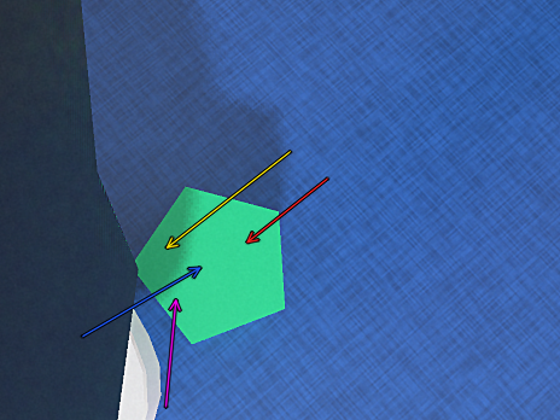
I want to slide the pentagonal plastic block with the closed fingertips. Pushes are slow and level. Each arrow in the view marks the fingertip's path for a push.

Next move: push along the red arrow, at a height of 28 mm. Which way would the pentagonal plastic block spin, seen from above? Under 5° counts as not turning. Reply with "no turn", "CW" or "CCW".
no turn
